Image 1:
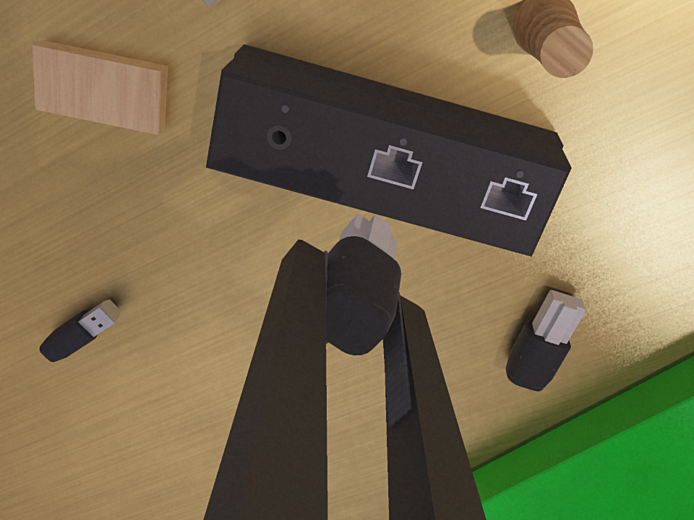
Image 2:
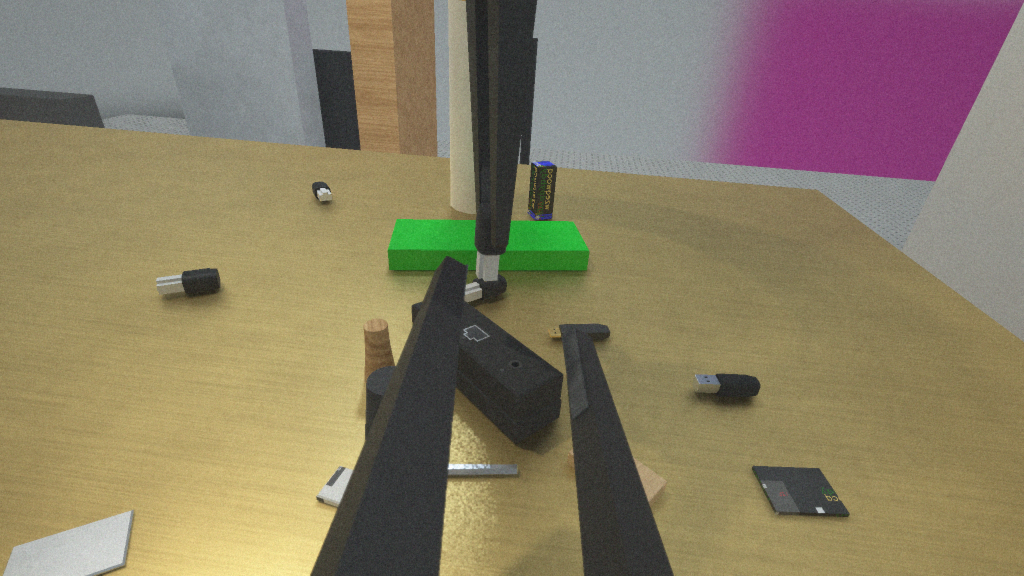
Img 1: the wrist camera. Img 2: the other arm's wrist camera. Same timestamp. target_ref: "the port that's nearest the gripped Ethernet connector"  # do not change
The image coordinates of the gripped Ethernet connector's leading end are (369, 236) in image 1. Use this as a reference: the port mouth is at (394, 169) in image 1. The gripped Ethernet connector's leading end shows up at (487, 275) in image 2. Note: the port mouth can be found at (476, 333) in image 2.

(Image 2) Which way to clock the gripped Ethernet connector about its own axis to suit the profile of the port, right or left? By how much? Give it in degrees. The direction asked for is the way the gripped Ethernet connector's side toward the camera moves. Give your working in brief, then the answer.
Across its tip, its midline runs from (479, 276) to (496, 274)
Matched to the port, that would run from (480, 277) to (494, 273)
So it's rolled about 21° left
Answer: right, 21°
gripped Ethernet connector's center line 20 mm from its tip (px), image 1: (358, 281)
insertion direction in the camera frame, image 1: [0.10, -0.49, 0.87]
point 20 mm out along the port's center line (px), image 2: (476, 301)
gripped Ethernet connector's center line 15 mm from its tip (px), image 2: (489, 248)
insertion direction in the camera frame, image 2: [-0.05, 0.87, 0.49]
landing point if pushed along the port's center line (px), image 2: (485, 333)
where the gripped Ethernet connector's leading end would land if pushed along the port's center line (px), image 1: (378, 177)
